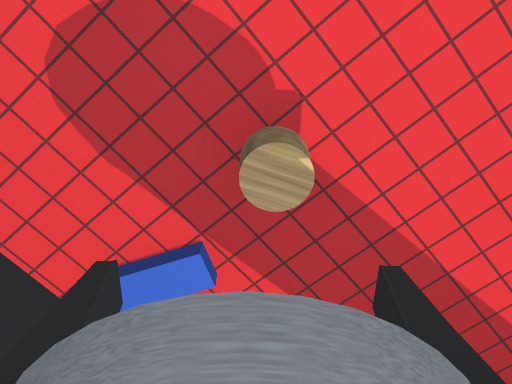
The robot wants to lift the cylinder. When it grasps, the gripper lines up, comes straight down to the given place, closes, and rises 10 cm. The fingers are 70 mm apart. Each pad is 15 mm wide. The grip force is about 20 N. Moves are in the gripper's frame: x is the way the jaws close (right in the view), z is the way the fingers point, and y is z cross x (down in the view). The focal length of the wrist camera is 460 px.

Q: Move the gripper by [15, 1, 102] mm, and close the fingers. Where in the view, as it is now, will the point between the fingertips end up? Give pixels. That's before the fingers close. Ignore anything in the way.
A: [281, 154]

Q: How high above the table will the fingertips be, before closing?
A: 17 mm

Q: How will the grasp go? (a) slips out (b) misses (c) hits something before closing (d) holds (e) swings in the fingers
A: d
